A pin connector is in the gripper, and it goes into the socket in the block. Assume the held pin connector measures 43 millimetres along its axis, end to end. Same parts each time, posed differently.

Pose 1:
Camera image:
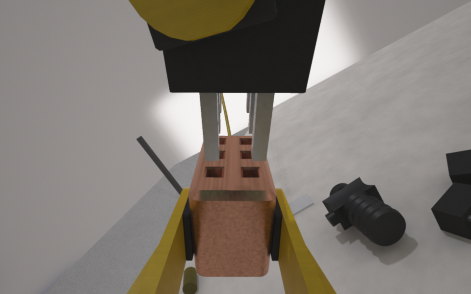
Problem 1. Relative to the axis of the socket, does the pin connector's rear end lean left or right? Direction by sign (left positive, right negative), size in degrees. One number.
0
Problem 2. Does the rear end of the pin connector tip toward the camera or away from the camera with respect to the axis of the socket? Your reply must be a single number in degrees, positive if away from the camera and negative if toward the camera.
-13
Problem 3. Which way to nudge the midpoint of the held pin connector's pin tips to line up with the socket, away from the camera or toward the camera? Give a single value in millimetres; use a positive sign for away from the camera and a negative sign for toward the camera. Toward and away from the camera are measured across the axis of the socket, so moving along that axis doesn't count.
11

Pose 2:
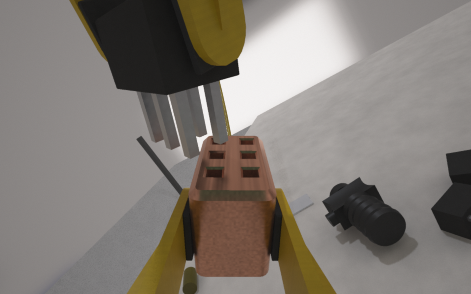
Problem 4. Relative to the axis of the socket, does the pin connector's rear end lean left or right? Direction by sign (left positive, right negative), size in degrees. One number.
8
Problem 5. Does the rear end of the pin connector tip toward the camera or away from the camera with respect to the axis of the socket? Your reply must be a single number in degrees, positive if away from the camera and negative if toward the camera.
2
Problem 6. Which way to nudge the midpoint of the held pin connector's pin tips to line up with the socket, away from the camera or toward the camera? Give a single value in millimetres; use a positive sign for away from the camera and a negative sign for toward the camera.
-2

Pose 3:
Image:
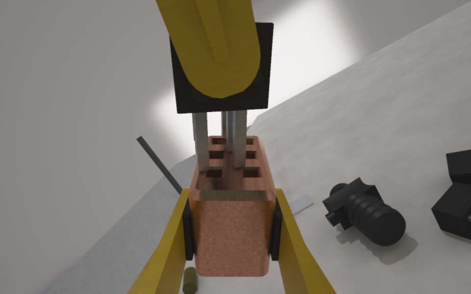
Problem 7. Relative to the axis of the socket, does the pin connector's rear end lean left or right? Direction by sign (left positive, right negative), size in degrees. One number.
0
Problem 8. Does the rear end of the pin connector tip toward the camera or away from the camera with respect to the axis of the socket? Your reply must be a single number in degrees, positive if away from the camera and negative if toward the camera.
0
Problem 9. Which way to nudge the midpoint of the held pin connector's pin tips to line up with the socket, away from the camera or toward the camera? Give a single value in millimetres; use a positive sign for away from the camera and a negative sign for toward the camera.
-3
